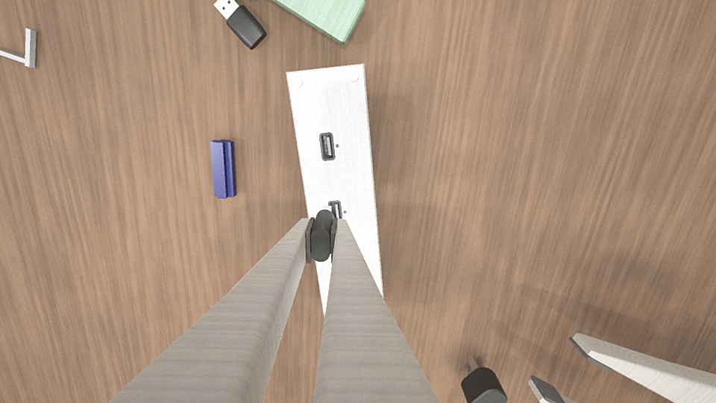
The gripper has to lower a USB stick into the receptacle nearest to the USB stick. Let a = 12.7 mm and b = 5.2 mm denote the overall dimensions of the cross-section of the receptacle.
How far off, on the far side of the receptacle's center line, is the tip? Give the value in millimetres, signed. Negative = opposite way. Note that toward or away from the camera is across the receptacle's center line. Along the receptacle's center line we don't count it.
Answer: -2.8
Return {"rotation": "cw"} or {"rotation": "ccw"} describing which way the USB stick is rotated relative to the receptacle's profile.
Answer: {"rotation": "cw"}
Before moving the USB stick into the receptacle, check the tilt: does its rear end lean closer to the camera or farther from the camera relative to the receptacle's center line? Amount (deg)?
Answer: 0.0 degrees
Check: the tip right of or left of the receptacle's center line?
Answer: left
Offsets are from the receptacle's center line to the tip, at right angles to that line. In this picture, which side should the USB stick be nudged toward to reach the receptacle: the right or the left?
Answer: It should be nudged toward the right.
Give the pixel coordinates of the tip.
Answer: [327, 216]
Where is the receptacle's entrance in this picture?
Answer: [335, 212]
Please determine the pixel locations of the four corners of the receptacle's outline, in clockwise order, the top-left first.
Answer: [329, 202], [338, 201], [341, 222], [332, 223]
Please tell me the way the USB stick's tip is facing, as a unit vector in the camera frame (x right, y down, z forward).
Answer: [0.00, -0.30, 0.95]
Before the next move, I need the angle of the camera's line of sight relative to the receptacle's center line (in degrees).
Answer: 20.7 degrees
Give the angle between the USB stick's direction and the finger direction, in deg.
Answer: 0.0 degrees
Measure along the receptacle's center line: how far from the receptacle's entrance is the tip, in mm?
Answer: 15.0 mm
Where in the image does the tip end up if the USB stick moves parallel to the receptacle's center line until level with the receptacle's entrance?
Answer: [329, 207]
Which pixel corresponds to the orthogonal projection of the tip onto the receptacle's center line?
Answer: [333, 222]
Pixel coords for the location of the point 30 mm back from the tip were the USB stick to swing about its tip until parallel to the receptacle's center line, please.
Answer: [321, 241]
